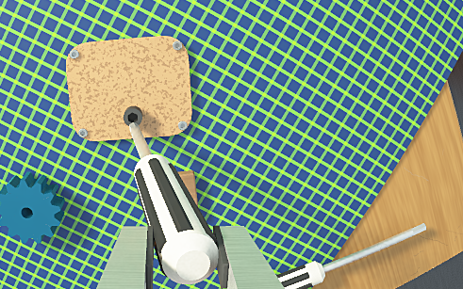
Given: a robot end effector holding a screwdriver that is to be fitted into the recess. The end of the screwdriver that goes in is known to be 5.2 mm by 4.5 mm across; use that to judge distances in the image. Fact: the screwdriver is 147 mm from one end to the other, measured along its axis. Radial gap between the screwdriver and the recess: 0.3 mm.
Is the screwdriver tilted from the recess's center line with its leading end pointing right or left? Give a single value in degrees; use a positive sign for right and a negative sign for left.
-8.5

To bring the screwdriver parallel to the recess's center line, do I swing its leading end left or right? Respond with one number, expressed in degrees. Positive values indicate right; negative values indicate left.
8.5

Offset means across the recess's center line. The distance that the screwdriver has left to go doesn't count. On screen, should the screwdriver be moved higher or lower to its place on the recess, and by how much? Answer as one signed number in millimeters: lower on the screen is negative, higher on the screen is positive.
+5 mm

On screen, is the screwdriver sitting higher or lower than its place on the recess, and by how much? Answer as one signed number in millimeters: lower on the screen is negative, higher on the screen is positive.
-5 mm

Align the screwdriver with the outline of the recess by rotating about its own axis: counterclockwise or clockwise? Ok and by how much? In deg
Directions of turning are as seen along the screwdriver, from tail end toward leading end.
4.2° counterclockwise

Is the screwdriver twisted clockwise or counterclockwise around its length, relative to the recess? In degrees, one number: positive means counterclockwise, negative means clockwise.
-4.2
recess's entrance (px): (132, 117)
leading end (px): (133, 126)
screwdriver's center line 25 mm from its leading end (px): (138, 138)
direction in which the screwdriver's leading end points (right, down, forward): [-0.15, -0.30, 0.94]
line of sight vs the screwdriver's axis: 14.1°

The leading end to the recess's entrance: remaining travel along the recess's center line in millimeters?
Hard to tell from nearly end-on: probably 0 to 17 mm. A side view would help.
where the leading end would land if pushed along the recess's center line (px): (133, 126)
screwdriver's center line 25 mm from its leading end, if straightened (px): (130, 139)
